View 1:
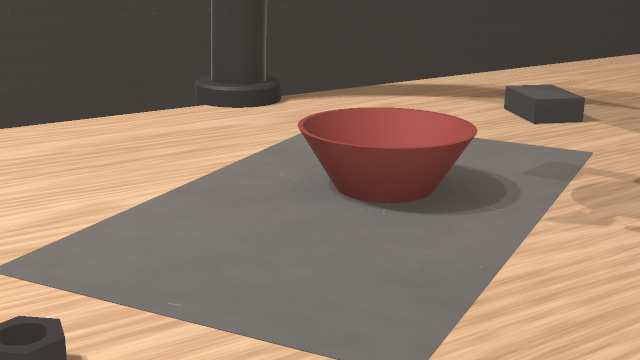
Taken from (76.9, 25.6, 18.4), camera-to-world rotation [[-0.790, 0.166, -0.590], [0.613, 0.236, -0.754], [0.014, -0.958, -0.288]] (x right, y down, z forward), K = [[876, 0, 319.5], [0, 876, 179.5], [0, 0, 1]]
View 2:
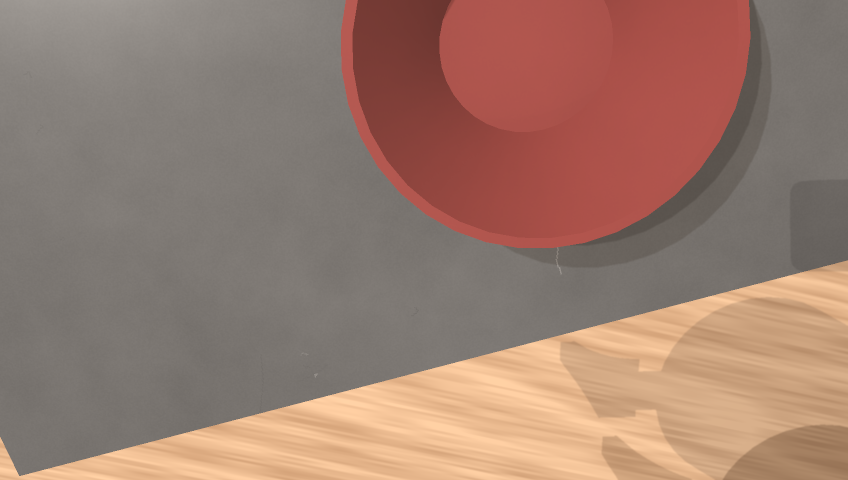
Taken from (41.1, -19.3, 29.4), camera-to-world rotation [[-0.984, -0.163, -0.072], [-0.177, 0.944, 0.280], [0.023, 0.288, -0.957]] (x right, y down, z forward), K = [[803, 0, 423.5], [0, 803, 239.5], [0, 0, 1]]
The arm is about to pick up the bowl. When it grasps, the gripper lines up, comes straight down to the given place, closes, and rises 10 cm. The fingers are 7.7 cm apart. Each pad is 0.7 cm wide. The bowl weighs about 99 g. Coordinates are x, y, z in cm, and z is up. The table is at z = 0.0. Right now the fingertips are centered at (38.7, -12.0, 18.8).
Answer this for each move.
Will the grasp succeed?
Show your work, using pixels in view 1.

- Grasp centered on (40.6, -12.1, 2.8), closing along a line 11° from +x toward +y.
Open fingertips: (368, 194) and (441, 168)
Their height above the table: 2.8 cm
Way in: a finger hits the bowl at (447, 144).
Answer: No
